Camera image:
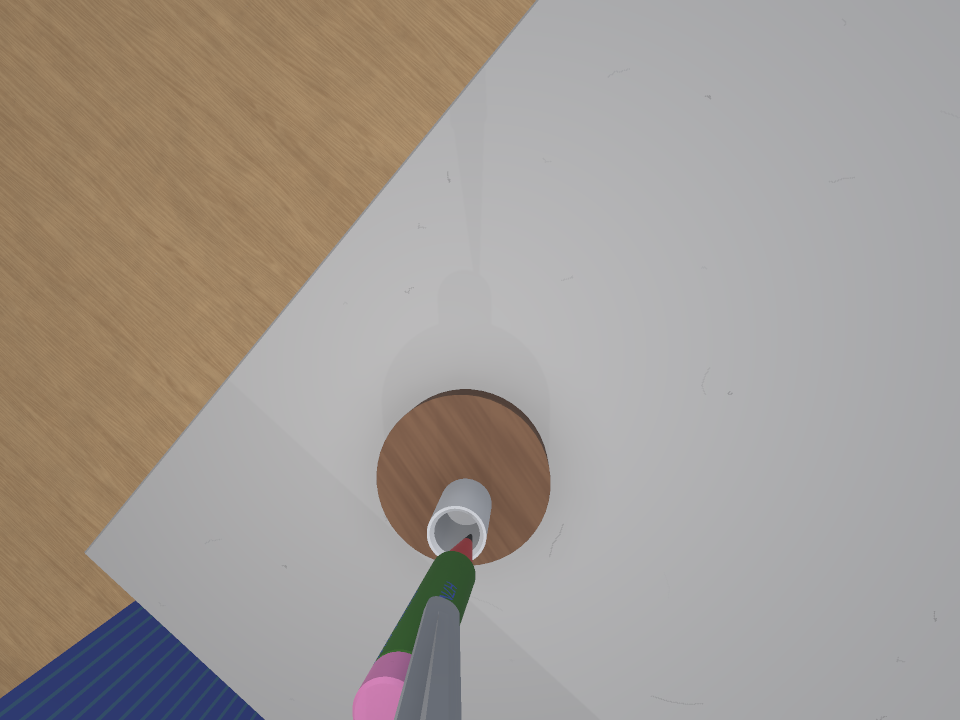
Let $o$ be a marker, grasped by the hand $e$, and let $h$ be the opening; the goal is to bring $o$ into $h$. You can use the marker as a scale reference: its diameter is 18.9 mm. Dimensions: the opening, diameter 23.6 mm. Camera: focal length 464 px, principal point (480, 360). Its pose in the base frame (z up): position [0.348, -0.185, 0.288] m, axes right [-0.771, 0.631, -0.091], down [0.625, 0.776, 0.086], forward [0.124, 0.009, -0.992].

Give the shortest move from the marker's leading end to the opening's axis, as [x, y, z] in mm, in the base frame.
[6.4, -4.0, 0.0]

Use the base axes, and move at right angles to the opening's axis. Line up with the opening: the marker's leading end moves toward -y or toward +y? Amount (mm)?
-y, 4 mm

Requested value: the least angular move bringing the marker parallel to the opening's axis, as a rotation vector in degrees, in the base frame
[-6, 1, 0]

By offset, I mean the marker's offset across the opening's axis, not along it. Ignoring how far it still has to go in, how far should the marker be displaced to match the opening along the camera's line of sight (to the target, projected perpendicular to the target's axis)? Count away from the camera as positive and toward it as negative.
+3 mm

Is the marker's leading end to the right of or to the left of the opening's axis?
right

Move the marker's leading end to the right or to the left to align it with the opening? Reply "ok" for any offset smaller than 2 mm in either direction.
left

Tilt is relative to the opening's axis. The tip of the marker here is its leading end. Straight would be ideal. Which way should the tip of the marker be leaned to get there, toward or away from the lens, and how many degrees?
Toward the lens, 4°

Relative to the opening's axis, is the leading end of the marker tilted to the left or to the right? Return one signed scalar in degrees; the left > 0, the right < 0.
-5

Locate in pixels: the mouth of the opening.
(456, 535)

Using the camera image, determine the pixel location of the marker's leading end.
(470, 535)

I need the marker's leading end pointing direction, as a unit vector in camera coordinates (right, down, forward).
[0.15, 0.00, 0.99]

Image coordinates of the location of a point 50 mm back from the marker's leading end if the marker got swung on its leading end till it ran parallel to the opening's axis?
(456, 594)

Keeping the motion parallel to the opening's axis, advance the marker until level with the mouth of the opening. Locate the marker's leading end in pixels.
(470, 533)

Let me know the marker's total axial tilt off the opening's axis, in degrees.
6°
